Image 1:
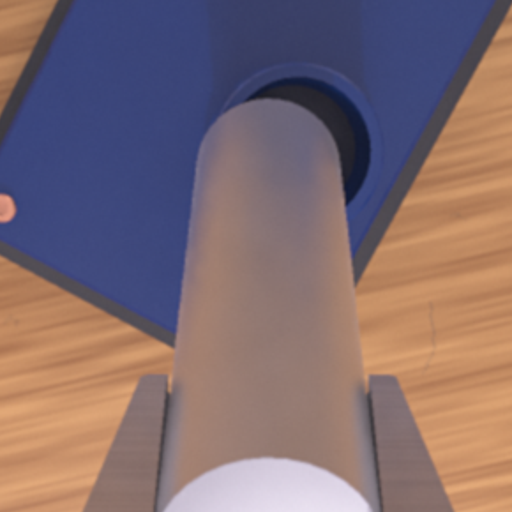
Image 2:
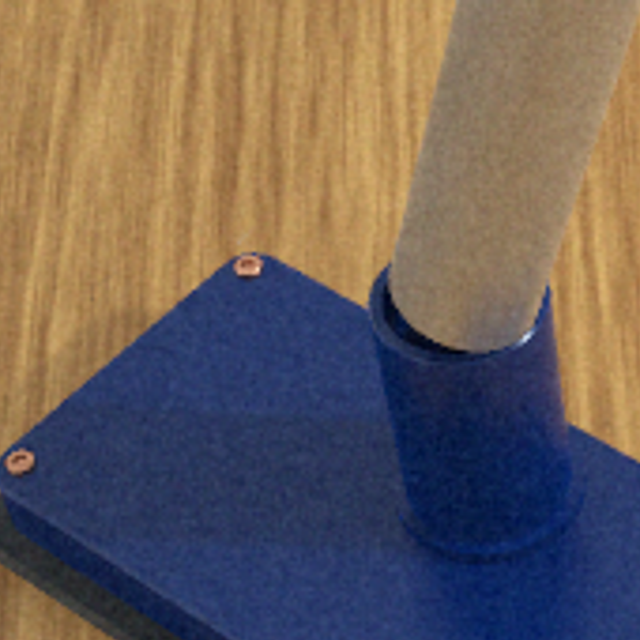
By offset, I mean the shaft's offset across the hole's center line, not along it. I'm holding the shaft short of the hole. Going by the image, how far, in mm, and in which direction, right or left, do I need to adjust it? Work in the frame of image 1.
4.7 mm, right

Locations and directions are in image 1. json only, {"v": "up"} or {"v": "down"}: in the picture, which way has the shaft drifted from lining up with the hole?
{"v": "down"}

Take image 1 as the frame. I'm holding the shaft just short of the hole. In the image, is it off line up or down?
down

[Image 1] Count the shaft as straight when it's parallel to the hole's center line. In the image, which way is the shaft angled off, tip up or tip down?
Tip up

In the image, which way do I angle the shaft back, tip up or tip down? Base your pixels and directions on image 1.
Tip down
